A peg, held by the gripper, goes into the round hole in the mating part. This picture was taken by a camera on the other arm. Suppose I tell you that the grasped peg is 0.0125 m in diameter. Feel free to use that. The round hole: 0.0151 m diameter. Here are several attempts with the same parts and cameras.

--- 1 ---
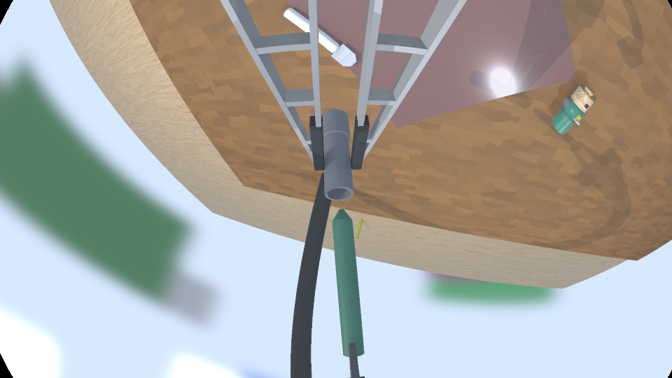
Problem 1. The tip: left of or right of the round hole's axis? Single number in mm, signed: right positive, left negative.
0.7
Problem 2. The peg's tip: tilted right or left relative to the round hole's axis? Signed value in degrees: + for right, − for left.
-1.4
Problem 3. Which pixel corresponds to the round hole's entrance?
(339, 194)
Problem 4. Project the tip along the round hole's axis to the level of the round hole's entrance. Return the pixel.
(340, 195)
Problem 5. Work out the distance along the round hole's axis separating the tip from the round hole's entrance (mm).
10.1

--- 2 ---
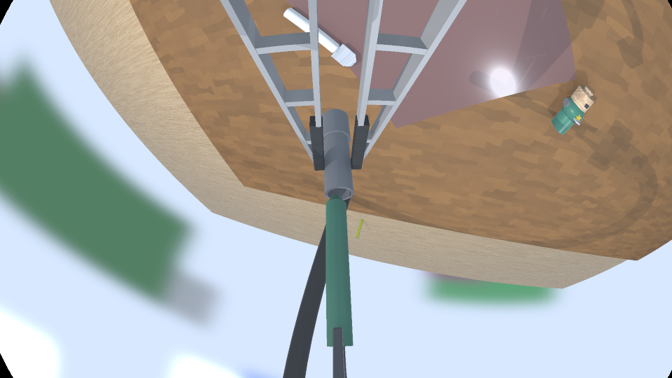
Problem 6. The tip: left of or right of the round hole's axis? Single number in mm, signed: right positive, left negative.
-2.3
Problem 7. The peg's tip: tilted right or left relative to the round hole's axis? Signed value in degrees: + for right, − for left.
1.1
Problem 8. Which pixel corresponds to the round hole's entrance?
(339, 194)
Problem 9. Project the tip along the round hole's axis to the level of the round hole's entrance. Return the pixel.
(335, 194)
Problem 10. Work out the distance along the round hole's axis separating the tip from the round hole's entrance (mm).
0.4

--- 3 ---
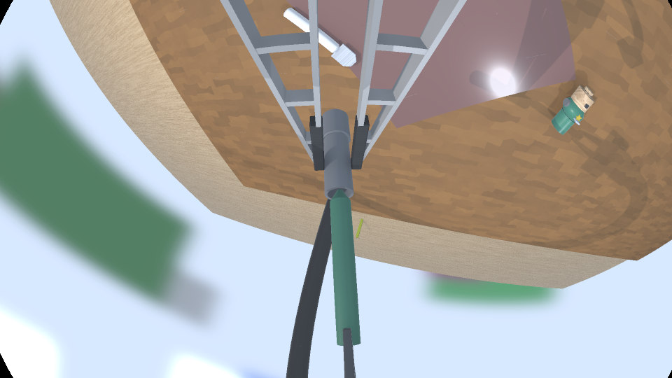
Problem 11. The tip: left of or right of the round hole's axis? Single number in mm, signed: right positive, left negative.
0.4
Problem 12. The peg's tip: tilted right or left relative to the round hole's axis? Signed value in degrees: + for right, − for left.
0.1
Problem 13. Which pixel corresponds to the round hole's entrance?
(339, 194)
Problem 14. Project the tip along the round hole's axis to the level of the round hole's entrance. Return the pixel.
(339, 190)
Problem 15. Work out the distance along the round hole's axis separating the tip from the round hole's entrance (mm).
0.2

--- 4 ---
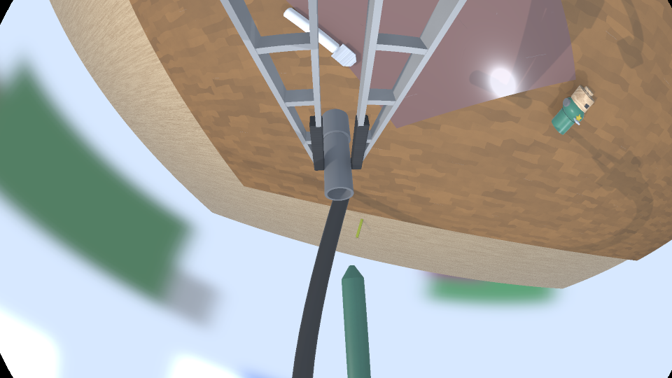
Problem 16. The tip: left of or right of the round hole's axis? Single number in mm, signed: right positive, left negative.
4.7
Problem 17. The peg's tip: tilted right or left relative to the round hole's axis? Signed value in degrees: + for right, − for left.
-0.1
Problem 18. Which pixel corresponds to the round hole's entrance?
(339, 194)
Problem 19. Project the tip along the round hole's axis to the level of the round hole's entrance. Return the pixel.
(346, 193)
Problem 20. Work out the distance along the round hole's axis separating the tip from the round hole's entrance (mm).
45.7

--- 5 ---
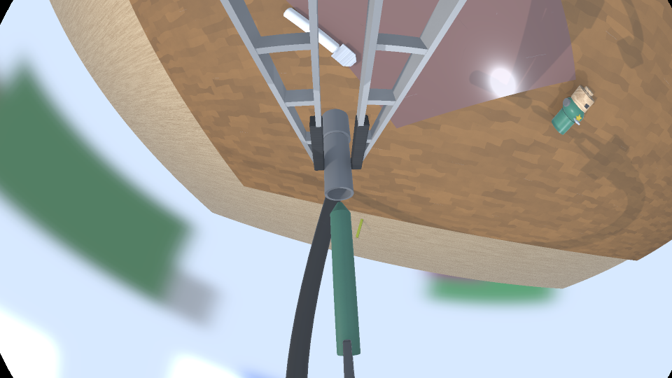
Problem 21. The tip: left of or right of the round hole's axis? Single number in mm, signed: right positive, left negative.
0.0
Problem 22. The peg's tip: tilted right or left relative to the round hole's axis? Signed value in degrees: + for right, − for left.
0.0
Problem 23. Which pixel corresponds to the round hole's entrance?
(339, 194)
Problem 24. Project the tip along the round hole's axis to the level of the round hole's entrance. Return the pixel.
(339, 194)
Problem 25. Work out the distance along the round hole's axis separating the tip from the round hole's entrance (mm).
6.1

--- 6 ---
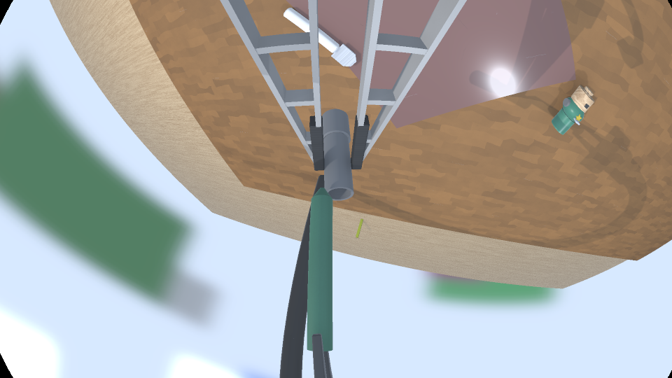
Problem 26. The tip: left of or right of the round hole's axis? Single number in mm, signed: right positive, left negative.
-10.2
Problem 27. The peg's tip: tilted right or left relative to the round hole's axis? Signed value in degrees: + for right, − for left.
2.6
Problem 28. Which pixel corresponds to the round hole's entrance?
(339, 194)
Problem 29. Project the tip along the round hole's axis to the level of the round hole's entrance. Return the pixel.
(322, 187)
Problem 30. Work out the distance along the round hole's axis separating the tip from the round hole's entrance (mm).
1.2

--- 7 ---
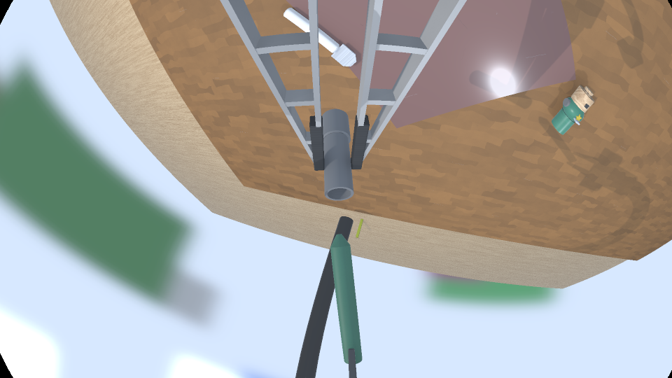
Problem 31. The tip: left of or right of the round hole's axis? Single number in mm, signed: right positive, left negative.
-1.5
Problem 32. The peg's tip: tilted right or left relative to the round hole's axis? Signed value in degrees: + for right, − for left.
-2.9
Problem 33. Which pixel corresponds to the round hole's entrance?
(339, 194)
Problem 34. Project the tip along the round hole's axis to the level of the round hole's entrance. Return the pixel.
(337, 199)
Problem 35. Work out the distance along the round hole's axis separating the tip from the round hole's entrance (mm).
23.9

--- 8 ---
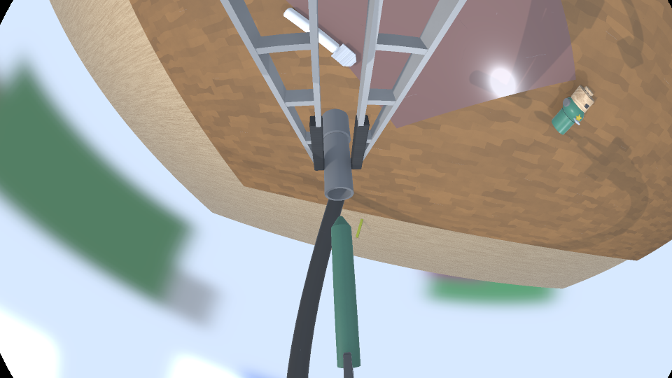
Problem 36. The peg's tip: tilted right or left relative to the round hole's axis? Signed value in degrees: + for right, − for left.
0.2
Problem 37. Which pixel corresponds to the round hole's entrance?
(339, 194)
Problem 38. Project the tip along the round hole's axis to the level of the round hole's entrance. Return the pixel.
(339, 197)
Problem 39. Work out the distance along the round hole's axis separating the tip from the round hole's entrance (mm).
13.7
